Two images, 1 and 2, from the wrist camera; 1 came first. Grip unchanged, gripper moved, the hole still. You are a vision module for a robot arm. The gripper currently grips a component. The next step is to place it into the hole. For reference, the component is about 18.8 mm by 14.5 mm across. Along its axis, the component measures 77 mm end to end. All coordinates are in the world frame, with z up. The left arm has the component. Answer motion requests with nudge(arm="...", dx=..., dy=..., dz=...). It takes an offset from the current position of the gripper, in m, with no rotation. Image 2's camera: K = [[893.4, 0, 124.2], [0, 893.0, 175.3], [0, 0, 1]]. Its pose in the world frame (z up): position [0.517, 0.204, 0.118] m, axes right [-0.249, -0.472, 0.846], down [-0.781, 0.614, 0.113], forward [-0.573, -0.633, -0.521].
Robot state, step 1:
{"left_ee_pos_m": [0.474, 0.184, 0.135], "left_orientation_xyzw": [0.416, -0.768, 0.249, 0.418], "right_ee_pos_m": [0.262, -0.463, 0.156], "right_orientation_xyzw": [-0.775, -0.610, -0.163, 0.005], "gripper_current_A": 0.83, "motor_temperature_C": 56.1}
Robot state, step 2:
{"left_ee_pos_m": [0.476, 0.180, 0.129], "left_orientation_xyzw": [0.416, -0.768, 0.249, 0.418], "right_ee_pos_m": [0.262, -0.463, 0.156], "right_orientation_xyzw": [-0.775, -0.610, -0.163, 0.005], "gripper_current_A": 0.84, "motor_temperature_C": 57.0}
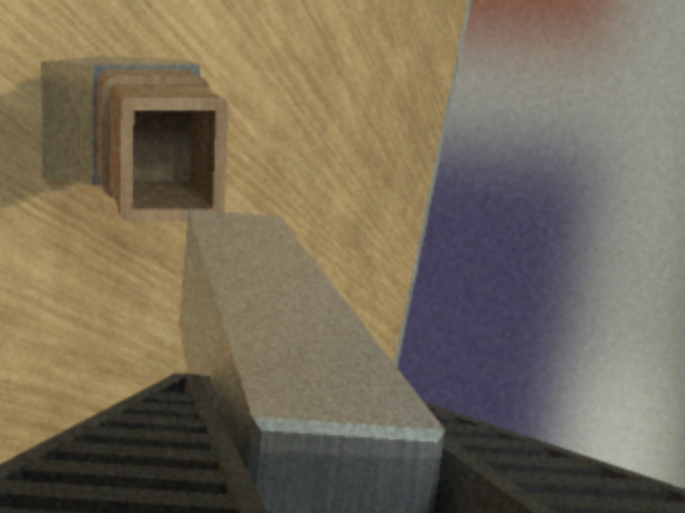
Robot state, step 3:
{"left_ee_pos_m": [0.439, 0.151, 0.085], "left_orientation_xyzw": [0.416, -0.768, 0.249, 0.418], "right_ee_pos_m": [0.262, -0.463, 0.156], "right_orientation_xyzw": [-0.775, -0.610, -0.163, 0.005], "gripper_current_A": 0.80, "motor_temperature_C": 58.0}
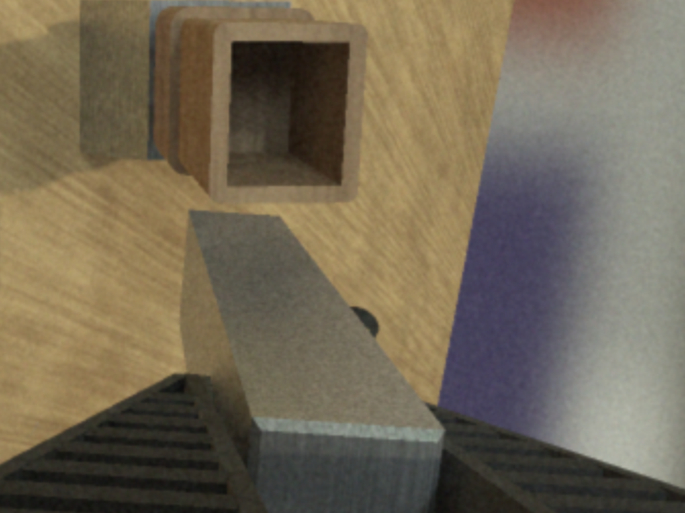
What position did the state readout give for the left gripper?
[0.439, 0.151, 0.085]
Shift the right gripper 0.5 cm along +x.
nudge(arm="right", dx=0.005, dy=0.000, dz=0.000)
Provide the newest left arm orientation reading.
[0.416, -0.768, 0.249, 0.418]
